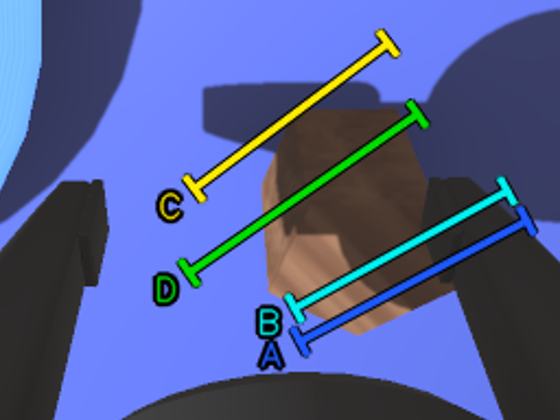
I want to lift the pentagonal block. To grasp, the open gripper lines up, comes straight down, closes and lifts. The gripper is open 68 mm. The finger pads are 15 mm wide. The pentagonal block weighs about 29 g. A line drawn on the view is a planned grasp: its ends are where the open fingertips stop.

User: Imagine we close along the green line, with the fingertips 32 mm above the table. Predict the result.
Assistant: It slips out as the fingers close.
